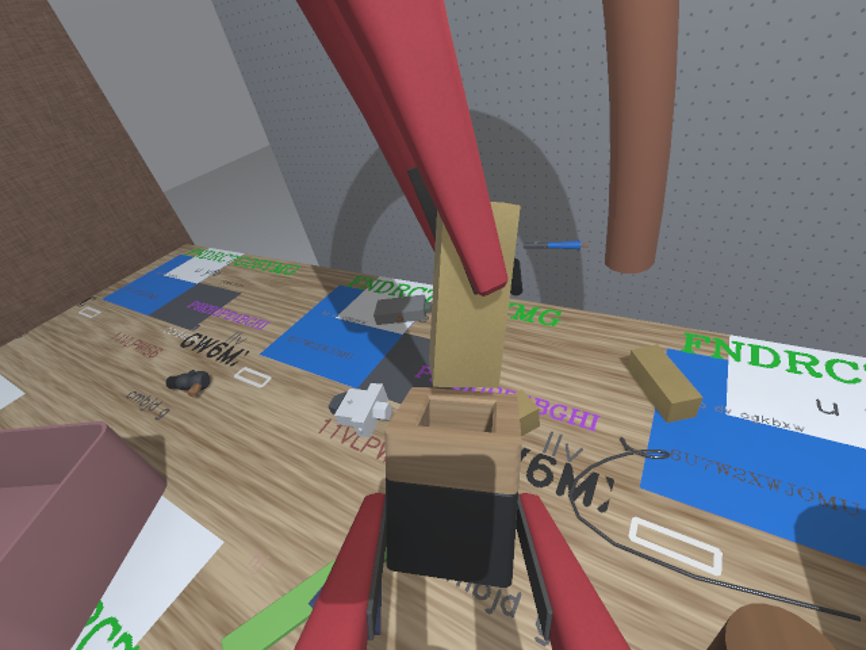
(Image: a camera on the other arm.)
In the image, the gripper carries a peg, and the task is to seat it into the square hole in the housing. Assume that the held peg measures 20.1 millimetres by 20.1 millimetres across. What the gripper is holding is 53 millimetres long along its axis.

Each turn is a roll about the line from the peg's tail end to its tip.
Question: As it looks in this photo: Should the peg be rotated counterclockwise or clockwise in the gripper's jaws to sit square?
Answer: Counterclockwise
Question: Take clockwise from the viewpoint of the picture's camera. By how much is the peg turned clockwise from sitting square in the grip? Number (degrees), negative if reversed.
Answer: 8
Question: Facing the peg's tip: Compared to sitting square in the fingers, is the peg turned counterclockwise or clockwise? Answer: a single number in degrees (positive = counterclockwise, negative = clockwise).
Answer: 8
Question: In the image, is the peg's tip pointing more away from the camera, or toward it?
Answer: Away
